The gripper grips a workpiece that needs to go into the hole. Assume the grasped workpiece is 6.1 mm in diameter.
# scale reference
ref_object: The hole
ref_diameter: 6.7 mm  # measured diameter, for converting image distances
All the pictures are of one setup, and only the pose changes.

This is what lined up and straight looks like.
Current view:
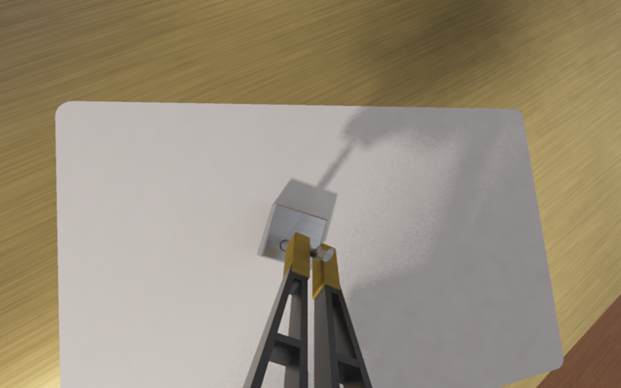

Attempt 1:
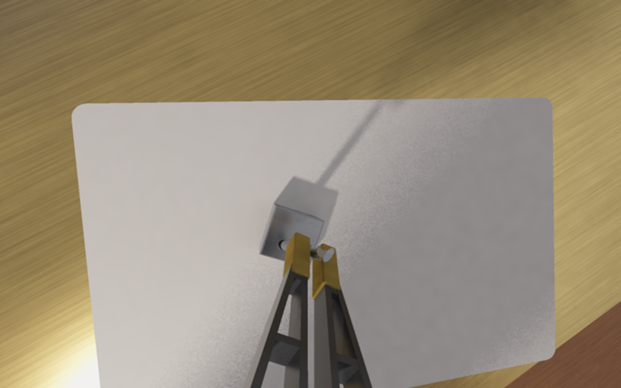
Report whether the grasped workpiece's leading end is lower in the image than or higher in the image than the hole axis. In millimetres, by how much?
2.7 mm higher
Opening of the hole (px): [283, 244]

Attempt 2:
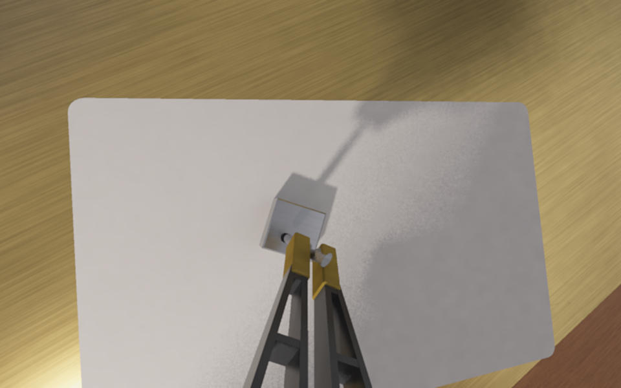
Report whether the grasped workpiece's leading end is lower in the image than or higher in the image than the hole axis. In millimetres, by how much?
0.2 mm higher
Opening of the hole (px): [285, 237]

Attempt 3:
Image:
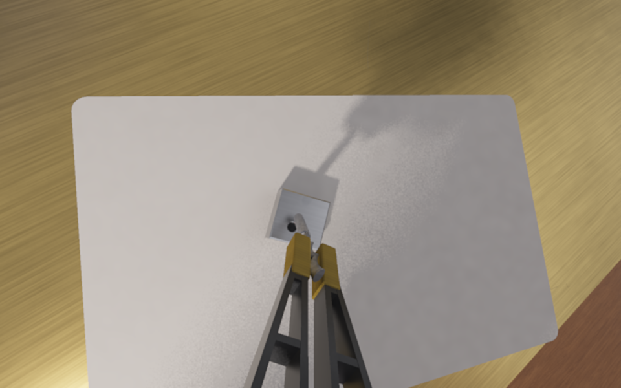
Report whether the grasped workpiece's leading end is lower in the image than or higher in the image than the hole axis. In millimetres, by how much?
5.8 mm higher
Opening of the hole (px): [292, 227]

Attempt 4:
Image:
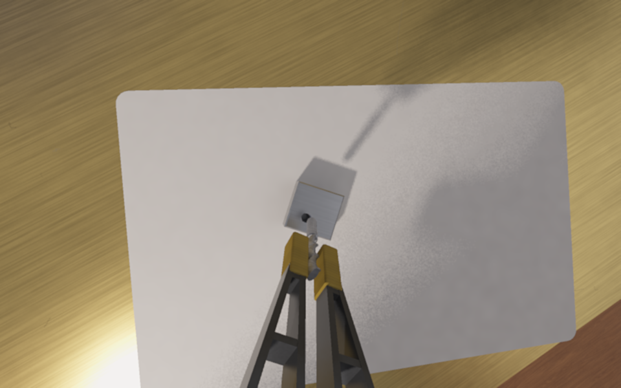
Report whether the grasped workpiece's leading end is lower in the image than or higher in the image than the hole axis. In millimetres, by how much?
0.0 mm
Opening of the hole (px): [306, 218]

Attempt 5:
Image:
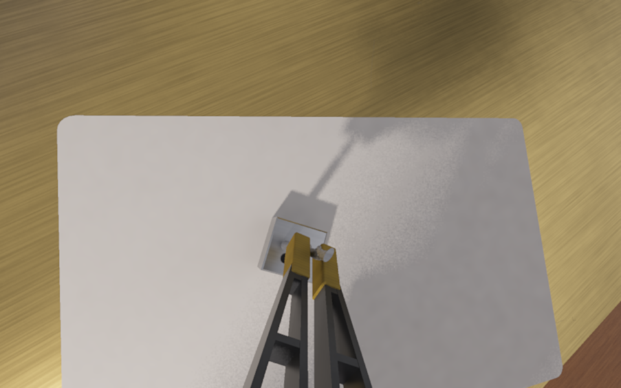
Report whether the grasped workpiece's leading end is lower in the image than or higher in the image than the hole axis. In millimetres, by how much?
8.4 mm higher
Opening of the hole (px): [285, 258]

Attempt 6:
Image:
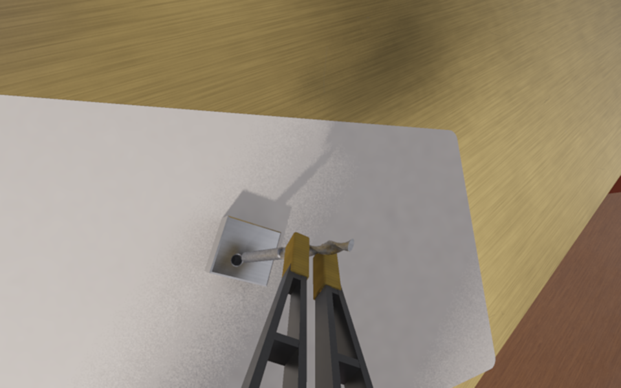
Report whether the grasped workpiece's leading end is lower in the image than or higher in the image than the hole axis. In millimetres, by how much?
1.7 mm higher
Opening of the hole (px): [237, 260]

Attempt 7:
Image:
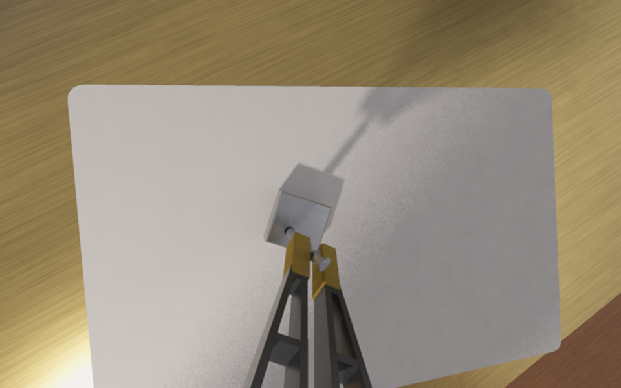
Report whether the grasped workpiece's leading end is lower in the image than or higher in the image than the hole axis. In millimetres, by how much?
0.1 mm lower
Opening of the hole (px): [289, 231]
